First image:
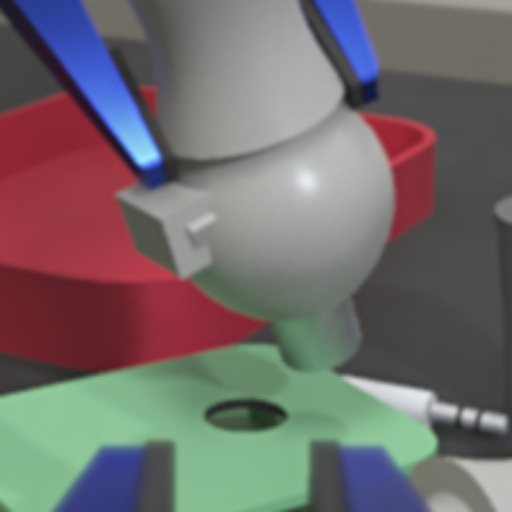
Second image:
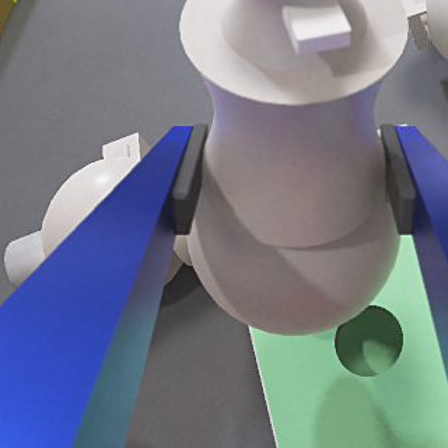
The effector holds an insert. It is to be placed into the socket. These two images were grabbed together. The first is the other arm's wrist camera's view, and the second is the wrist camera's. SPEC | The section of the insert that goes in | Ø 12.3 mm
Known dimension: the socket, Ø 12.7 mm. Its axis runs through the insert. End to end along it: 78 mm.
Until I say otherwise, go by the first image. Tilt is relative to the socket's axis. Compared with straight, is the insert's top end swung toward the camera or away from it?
The top end is swung toward the camera.

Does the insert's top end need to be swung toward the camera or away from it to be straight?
The top end needs to be swung away from the camera.

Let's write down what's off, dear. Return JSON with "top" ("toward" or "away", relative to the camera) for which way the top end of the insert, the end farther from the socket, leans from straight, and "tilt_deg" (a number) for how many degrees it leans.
{"top": "toward", "tilt_deg": 11}

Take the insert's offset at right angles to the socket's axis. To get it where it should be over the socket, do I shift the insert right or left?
left

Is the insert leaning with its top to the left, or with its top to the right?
Top to the left

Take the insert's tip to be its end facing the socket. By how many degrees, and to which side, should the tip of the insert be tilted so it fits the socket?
15° to the left

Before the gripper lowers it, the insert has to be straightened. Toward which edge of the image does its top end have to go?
Right
